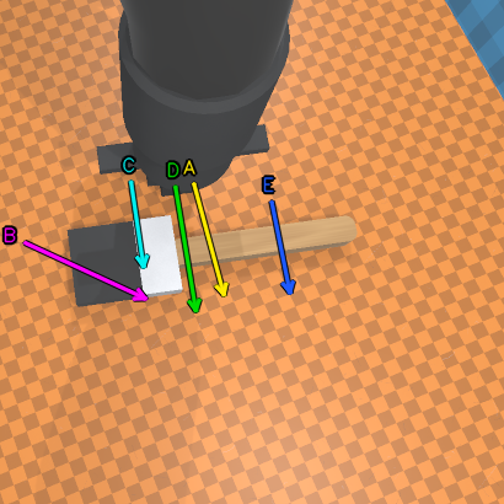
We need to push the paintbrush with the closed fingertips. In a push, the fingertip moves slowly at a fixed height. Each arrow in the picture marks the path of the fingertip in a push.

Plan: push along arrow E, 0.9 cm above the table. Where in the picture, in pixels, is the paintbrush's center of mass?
(180, 253)

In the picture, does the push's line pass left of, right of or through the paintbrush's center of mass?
Right of it

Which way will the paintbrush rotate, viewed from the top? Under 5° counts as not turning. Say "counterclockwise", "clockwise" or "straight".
clockwise
